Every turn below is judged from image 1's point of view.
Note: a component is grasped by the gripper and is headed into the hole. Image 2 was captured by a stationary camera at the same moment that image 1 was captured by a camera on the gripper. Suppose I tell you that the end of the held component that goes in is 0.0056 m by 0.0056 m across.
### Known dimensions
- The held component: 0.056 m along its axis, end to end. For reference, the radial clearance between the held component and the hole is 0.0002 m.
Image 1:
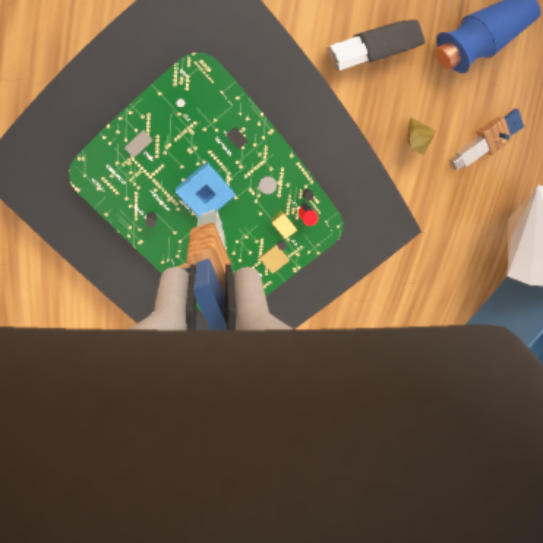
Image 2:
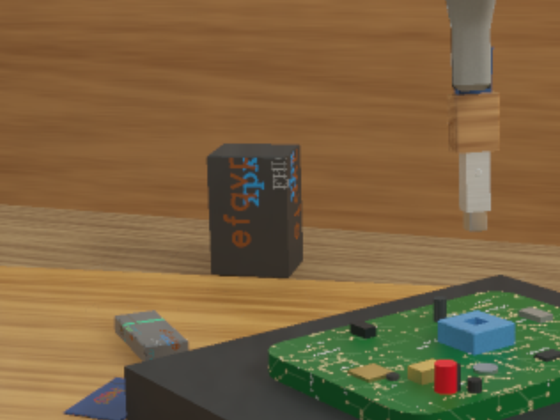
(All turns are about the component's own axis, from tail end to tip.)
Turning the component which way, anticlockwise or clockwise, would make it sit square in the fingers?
Clockwise

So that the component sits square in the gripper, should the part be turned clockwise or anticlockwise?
Clockwise
